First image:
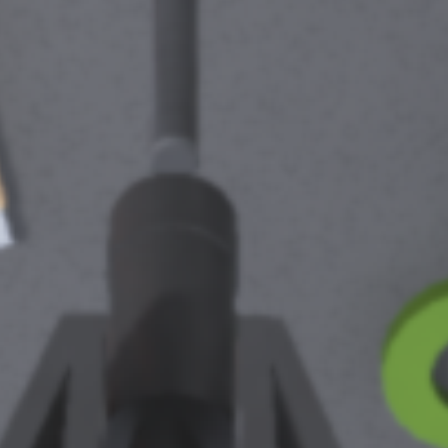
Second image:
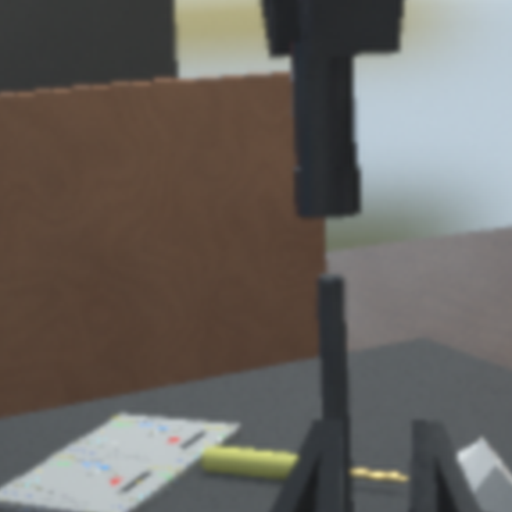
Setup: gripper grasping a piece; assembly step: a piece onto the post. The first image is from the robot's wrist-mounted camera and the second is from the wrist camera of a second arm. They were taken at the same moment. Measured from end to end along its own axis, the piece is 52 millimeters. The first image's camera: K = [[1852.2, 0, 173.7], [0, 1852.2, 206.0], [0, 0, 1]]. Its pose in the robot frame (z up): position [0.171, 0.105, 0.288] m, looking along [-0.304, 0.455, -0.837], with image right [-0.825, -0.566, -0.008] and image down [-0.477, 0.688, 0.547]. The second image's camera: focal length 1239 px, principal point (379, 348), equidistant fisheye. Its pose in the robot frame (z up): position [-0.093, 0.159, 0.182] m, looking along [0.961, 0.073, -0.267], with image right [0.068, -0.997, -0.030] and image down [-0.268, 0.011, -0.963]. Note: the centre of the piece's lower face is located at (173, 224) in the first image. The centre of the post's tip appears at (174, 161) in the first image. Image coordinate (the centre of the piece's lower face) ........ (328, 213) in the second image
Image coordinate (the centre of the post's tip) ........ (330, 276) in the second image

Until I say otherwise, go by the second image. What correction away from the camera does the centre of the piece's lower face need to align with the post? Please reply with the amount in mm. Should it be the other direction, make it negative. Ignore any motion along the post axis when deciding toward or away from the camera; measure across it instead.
-0.1
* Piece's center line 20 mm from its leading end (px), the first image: (171, 361)
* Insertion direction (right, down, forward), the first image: [0.01, -0.55, 0.84]
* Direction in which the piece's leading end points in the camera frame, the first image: [0.01, -0.55, 0.83]
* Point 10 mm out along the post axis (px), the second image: (328, 220)
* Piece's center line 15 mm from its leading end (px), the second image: (324, 128)
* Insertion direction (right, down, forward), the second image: [0.03, 0.96, 0.27]
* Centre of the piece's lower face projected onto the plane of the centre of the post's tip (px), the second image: (331, 275)
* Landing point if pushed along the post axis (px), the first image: (174, 160)
